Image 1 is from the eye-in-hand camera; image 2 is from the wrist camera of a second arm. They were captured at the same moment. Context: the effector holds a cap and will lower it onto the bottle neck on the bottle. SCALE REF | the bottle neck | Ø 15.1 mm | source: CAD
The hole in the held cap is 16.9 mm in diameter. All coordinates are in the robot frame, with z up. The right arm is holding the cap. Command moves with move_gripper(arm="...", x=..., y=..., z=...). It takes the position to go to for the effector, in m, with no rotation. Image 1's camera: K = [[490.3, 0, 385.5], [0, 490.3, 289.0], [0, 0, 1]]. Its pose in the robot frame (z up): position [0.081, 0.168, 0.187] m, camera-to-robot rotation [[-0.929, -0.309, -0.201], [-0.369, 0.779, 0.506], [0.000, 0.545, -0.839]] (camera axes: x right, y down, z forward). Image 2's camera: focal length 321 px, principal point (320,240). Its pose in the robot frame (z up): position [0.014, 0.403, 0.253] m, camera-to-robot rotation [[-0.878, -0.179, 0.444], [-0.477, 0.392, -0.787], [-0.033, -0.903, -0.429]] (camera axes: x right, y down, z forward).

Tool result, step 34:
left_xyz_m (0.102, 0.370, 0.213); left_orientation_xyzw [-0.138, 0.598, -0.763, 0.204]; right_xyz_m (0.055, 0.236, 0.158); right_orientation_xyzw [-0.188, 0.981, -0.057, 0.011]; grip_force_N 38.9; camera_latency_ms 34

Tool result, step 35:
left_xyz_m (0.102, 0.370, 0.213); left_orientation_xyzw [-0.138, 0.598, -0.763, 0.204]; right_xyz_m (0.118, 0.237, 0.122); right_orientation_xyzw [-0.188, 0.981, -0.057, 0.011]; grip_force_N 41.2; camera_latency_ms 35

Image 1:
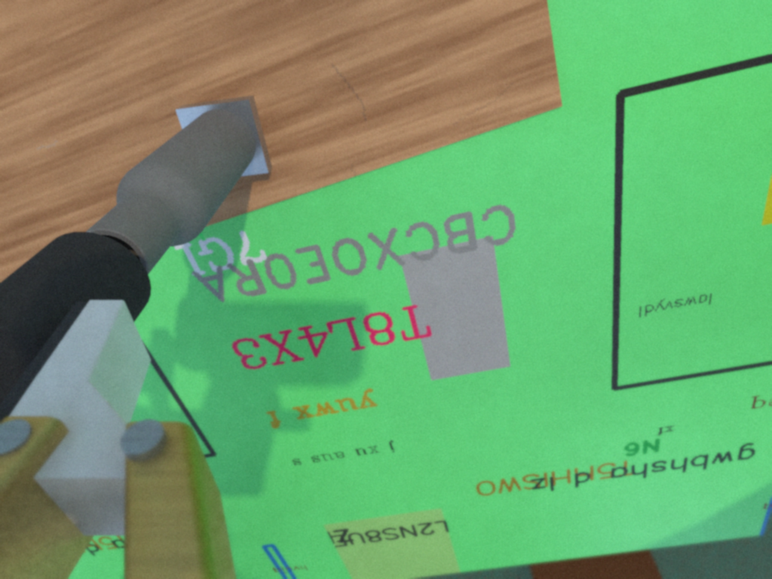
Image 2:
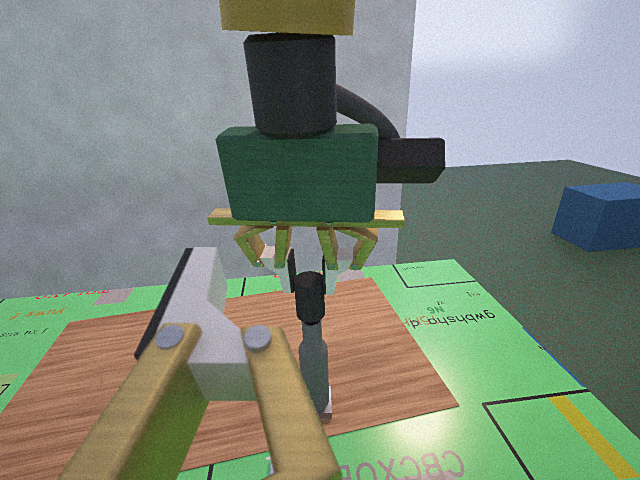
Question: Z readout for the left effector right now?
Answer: 0.213
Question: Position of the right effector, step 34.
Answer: (0.055, 0.236, 0.158)
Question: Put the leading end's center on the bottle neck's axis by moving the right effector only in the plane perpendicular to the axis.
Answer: move_gripper(arm="right", x=0.118, y=0.236, z=0.122)
